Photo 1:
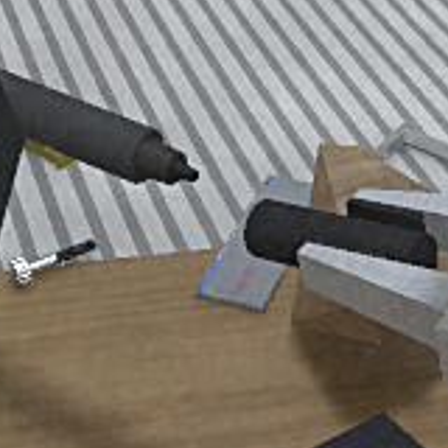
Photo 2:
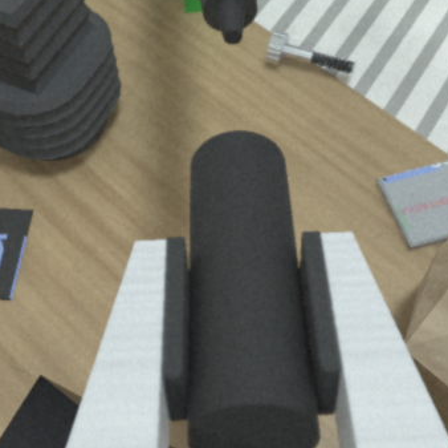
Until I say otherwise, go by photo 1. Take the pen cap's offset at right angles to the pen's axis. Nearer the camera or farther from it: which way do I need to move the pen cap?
Nearer the camera.
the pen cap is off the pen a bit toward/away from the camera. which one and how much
away, 3.9 mm
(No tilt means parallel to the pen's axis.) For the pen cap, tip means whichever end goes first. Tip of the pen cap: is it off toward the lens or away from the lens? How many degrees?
Away from the lens, 11.0°
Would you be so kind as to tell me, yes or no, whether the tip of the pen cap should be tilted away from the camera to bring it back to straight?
No
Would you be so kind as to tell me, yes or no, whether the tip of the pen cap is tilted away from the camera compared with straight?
Yes
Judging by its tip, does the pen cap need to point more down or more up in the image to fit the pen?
up
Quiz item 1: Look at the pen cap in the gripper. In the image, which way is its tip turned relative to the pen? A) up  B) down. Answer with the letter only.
B
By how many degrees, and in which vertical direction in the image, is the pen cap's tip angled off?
7.3° down
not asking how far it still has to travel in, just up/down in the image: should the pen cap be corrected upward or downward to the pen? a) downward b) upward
b
